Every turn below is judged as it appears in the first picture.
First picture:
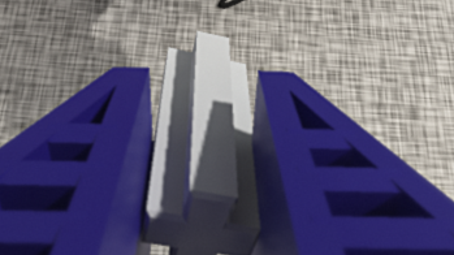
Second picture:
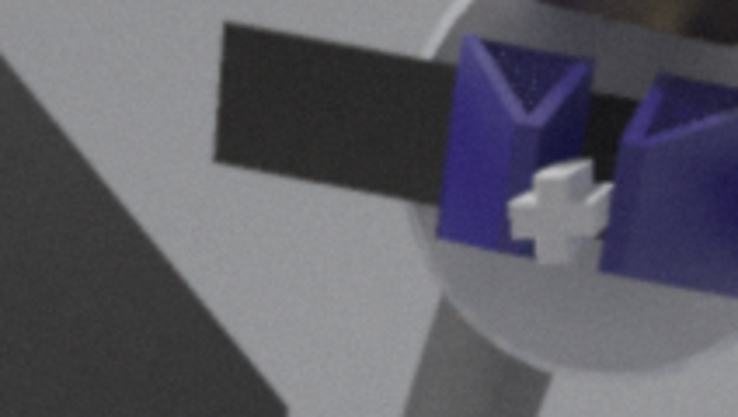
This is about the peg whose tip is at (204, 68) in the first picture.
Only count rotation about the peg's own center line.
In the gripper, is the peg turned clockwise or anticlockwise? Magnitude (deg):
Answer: 12° clockwise
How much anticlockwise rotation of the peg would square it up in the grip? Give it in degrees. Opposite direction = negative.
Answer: 12
